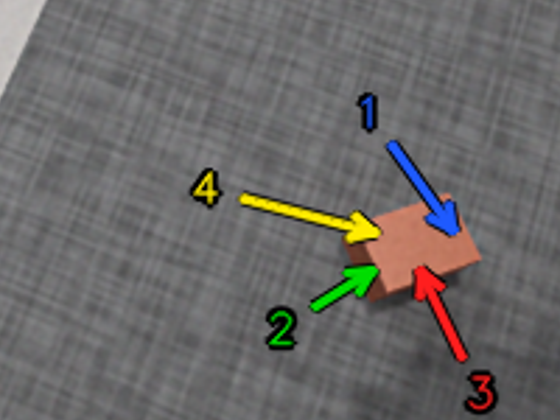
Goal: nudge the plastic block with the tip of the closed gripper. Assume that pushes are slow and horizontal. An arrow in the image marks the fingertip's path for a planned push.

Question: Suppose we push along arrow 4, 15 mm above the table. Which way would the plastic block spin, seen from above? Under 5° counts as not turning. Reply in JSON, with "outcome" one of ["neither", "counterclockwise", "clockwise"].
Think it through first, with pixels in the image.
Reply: The push goes from (244, 198) to (374, 232).
In the image, it goes mostly right.
The center of mass is at (408, 248). Projected to the push's height, it's at (413, 244).
The push's line passes through the center of mass.
Pushing right, through the center of mass, slides it with almost no turn.
Answer: {"outcome": "neither"}
